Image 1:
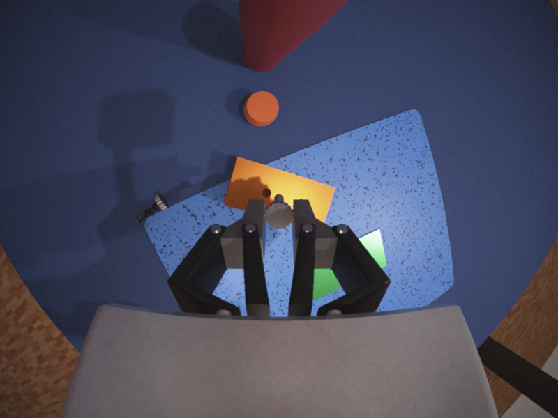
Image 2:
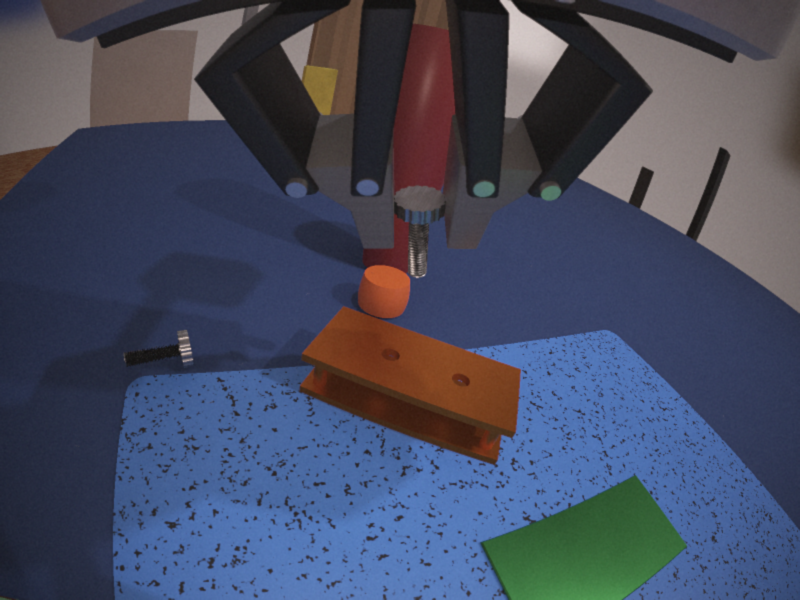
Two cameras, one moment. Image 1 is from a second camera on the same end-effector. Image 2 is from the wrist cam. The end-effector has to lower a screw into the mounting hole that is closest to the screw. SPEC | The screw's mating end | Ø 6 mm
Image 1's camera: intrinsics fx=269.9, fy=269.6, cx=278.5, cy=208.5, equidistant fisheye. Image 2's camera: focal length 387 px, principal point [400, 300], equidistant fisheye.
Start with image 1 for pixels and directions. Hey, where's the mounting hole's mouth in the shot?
[266, 193]

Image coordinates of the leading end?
[279, 198]

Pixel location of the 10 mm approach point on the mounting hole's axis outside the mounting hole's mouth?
[269, 194]

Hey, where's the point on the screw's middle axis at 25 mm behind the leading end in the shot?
[279, 214]

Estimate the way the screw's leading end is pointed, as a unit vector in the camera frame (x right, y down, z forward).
[0.00, -0.38, 0.93]

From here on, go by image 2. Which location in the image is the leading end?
[417, 271]

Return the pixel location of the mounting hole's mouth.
[390, 354]

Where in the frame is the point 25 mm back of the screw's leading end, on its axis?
[419, 203]

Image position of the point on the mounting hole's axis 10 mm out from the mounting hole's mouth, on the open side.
[396, 332]

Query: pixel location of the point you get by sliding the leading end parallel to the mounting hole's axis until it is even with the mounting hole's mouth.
[394, 355]

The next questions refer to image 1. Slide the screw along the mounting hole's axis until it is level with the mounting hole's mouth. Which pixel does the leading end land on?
[268, 193]

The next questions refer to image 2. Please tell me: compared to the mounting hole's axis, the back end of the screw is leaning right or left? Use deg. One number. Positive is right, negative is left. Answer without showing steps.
-10

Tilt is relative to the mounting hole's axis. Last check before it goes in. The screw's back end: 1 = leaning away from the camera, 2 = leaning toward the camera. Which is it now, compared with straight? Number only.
2

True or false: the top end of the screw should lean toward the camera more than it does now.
False

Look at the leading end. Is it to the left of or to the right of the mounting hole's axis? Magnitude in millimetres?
Right, 1.6 mm

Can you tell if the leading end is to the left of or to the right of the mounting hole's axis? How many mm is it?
Right, 1.6 mm
